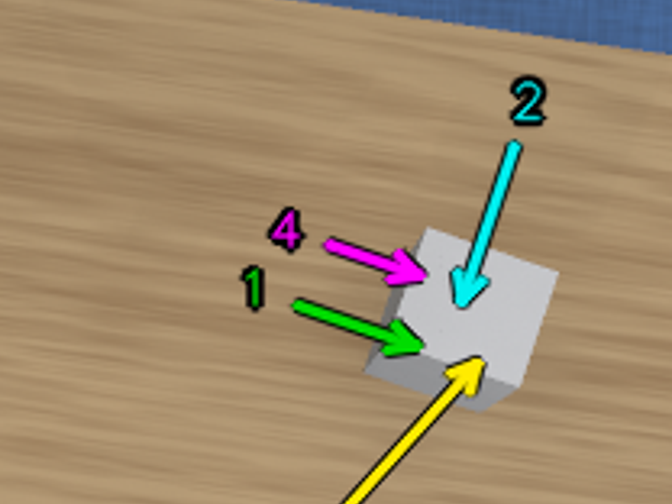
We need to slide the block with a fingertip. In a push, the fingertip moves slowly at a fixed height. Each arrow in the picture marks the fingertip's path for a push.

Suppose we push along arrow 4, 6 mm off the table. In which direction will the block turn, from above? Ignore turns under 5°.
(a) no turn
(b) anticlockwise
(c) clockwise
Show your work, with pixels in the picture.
The push goes from (329, 244) to (419, 275).
In the picture, it goes mostly right.
The center of mass is at (454, 325). Projected to the push's height, it's at (444, 336).
The push's line passes above the center of mass.
Pushing right, above the center of mass, turns it clockwise.
Answer: c
